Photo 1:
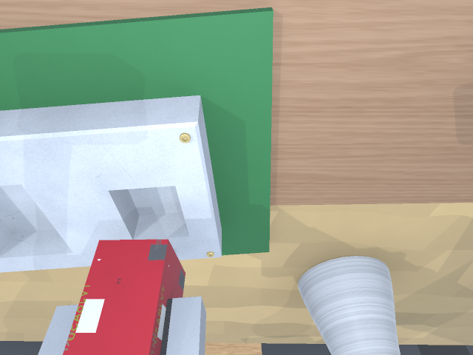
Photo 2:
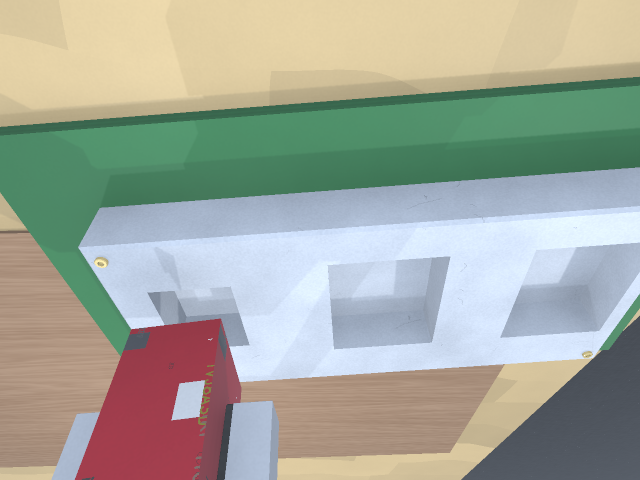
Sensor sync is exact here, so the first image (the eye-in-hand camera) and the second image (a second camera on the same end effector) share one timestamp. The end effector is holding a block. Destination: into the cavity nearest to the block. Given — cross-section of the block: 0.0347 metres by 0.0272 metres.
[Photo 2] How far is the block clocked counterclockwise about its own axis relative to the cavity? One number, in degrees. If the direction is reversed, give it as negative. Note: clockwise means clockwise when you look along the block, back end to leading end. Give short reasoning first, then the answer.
Across its leading end, its midline runs from (148, 366) to (232, 355)
Matched to the cavity, that would run from (148, 366) to (232, 355)
So it's rolled about 0°
Final answer: 0
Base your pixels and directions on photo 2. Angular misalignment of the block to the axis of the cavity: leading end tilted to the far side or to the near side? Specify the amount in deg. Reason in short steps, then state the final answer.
Leading end at (190, 360)
30 mm back along its center line: (172, 450)
If it were straight, that would be at (170, 458)
The difference has a component of 6.7 px to the near side
At about 1.39 px/mm, that's 6.7 / 1.39 = 4.8 mm
Its back end leans asin(4.8 / 30) = 9° that way, so its leading end points to the far side
Final answer: 9° to the far side
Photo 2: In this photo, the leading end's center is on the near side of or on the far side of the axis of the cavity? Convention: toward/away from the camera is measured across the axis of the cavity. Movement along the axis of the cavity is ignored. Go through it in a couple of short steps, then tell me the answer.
Photo 2: leading end at (190, 360), cavity at (202, 321)
Photo 1: leading end at (146, 258), cavity at (152, 215)
Let g be the gap along the axis, d the offset away from photo 2's camera, and s the offset to the right in photo 2
s ≈ -1.2 mm
In photo 2 it looks 13.2 mm out along the axis: 0.82 g + 0.57 d = 13.2
In photo 1 it looks 18.2 mm out along the axis: 0.78 g - 0.63 d = 18.2
Solving: g = 19.4 mm, d = -4.8 mm
Final answer: Near side
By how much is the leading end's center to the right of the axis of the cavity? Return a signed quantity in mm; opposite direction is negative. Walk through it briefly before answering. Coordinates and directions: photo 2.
Leading end at (190, 360), cavity at (202, 321)
Gap along the axis ≈ 19.4 mm
Pushed straight in, it lands at (200, 312)
Its miss has a component of 3.5 px left
Scale that way ≈ 2.81 px/mm
Offset = 3.5 / 2.81 = 1.2 mm
Final answer: -1.2
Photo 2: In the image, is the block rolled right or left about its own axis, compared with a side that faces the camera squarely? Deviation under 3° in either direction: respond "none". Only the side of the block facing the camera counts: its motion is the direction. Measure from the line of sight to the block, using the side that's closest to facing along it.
Left
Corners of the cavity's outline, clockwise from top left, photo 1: (108, 190), (175, 185), (189, 236), (133, 240)
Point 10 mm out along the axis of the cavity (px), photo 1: (148, 233)
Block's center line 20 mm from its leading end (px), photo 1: (136, 306)
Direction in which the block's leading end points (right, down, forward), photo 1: [0.02, -0.79, 0.62]
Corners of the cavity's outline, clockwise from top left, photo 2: (147, 292), (230, 286), (249, 345), (178, 350)
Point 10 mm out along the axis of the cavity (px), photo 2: (197, 344)
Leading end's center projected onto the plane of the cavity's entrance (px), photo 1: (153, 222)
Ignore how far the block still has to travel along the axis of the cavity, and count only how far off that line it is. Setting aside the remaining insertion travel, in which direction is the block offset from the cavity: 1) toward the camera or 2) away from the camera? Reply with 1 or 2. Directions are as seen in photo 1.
2
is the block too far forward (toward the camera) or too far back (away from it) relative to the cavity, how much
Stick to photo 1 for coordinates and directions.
too far back, 4.9 mm
